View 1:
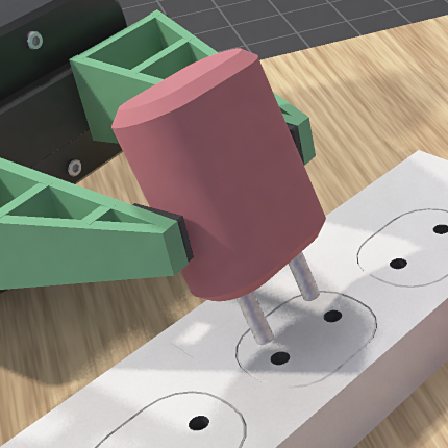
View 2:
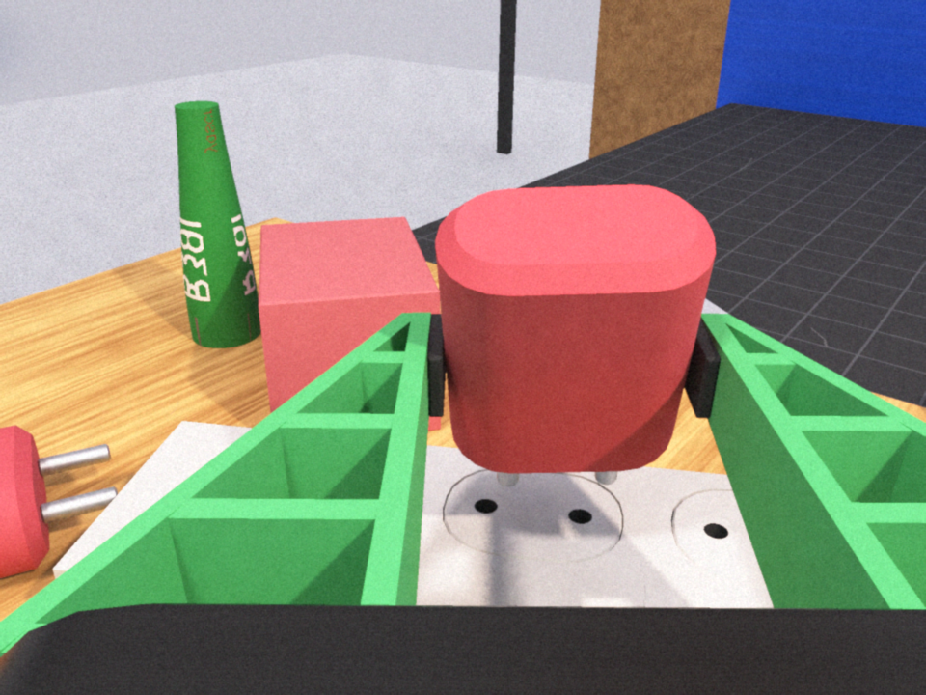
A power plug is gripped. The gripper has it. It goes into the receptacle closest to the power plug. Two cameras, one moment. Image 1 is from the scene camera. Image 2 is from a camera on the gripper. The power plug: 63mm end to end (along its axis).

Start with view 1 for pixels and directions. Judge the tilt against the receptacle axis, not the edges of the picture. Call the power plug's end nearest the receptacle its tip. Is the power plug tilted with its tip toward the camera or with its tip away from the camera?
It's tilted 16° with its tip toward the camera.
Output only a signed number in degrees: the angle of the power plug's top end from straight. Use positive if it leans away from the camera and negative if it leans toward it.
16
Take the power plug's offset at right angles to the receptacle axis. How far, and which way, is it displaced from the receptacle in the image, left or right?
3 mm left
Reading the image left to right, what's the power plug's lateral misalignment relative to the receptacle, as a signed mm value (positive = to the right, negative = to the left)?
-3 mm
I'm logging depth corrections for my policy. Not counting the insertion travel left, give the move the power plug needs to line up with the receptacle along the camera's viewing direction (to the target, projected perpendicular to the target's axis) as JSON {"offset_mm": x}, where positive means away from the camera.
{"offset_mm": 3}
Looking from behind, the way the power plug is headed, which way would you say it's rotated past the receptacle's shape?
Counterclockwise.
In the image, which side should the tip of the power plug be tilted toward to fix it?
Left
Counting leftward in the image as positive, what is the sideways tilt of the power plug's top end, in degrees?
14°
